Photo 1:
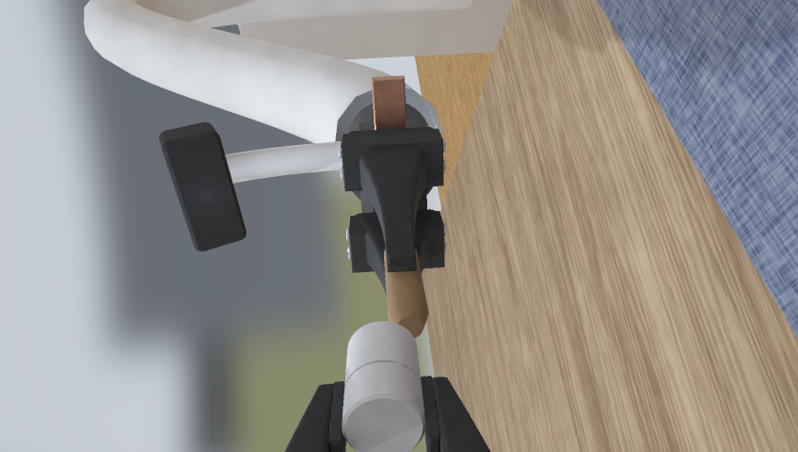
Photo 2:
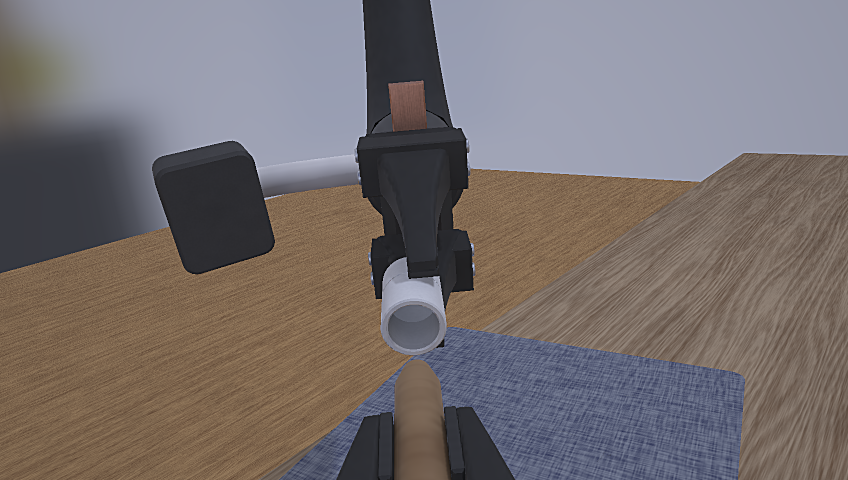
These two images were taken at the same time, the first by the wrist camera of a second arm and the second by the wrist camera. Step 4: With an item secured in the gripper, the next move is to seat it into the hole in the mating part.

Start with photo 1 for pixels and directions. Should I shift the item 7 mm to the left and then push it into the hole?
Yes. It's already straight, so go ahead.

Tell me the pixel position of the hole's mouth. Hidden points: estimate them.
[382, 349]

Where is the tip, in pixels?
[410, 327]

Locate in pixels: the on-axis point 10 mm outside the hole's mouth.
[381, 324]

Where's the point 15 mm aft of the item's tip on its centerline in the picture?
[405, 295]

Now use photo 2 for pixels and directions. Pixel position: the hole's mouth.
[413, 328]

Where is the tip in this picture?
[416, 371]

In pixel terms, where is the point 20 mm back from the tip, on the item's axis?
[420, 431]

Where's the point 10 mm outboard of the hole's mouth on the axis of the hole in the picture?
[415, 352]

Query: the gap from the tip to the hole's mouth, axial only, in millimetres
8 mm

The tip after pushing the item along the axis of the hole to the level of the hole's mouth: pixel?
[415, 352]

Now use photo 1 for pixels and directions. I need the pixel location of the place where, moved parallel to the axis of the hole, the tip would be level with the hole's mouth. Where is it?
[412, 347]

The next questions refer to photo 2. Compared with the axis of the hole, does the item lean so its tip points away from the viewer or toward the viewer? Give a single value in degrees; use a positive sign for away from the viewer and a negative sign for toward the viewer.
1.0

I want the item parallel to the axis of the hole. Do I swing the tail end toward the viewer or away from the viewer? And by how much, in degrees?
Away, 1.0°
